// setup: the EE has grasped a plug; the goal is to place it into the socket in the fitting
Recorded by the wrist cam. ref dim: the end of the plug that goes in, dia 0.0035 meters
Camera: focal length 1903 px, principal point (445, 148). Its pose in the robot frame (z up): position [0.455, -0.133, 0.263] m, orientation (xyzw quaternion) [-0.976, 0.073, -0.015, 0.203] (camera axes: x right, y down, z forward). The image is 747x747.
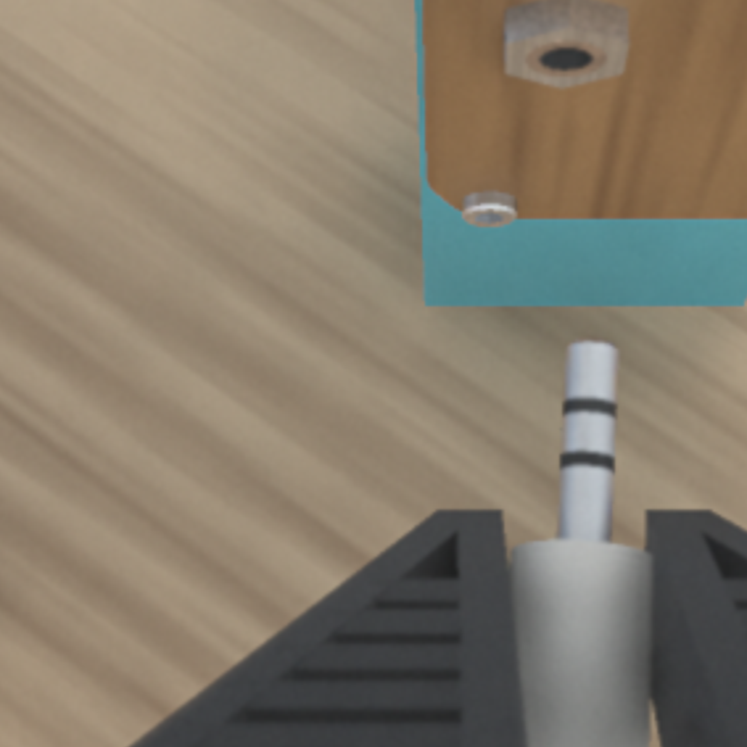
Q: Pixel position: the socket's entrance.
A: (566, 58)

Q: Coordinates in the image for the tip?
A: (592, 342)

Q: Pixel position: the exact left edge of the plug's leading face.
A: (574, 342)

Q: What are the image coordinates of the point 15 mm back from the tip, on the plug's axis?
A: (582, 571)

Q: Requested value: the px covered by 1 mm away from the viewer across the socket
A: 6.2

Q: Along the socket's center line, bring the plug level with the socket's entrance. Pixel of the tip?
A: (583, 54)

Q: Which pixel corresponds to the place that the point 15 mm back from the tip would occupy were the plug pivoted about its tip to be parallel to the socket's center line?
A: (599, 572)

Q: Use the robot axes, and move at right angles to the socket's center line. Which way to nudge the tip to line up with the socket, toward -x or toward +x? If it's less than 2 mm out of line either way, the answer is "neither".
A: neither

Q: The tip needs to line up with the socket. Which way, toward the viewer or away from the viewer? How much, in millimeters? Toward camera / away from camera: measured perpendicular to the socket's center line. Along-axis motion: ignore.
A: Away, 0.7 mm

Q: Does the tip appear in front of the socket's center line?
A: Yes

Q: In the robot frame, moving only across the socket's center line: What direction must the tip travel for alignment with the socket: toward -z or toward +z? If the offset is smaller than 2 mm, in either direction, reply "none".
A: none

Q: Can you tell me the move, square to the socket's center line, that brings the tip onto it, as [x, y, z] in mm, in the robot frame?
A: [-1.1, 0.2, -0.7]

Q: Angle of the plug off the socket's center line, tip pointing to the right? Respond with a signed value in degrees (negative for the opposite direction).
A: 4

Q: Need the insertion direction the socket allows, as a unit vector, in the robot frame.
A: [0.15, 0.99, 0.00]
